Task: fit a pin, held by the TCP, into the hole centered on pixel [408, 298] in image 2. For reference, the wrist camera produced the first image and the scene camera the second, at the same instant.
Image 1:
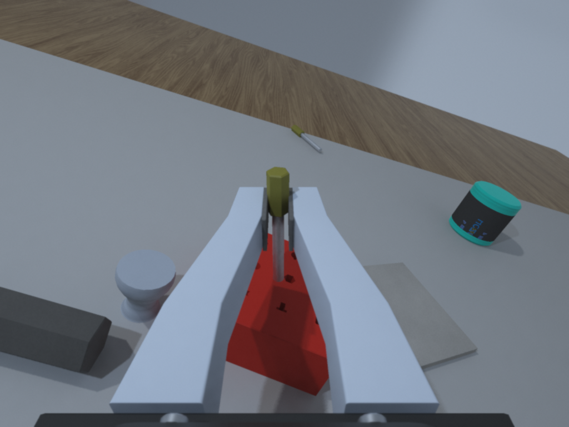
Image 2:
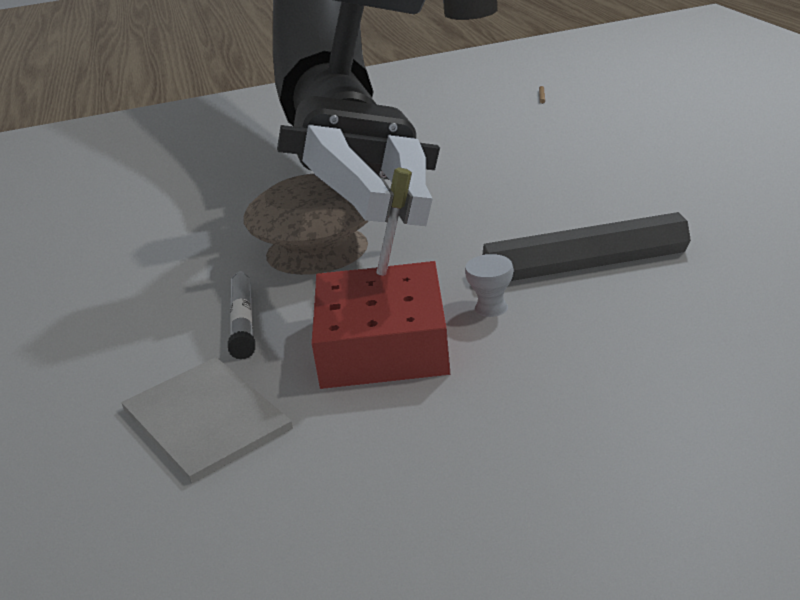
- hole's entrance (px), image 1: (255,265)
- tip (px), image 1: (278,278)
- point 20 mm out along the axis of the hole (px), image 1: (267,234)
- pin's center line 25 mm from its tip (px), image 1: (278,234)
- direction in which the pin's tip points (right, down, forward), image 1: [0.00, 0.83, 0.56]
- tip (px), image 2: (381,273)
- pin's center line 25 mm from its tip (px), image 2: (391,227)
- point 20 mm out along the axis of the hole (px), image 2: (404,263)
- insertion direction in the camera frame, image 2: [0.10, 0.85, 0.52]
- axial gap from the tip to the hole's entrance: 8.8 mm
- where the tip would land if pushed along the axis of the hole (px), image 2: (383,288)
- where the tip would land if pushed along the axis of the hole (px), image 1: (272,291)
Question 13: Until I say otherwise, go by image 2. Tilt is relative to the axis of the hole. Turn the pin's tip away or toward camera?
away
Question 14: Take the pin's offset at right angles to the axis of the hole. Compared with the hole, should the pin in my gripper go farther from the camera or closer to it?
It should go closer to the camera.
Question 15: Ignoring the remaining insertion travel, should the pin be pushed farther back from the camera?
No.
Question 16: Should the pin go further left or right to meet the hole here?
right
